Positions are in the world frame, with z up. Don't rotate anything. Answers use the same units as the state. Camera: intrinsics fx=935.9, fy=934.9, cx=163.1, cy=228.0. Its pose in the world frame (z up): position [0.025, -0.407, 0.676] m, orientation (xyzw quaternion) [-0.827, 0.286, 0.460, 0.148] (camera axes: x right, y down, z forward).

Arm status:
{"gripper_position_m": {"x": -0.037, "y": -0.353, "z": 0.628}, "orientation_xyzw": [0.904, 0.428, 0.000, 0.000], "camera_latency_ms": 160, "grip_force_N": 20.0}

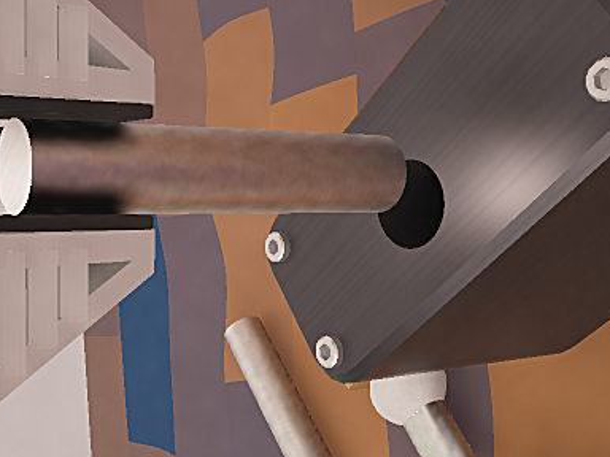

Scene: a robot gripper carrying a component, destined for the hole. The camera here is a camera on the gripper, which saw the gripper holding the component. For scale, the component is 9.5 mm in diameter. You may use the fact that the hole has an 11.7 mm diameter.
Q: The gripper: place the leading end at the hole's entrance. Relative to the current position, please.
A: {"x": -0.005, "y": -0.001, "z": -0.009}
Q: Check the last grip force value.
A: 20.0 N
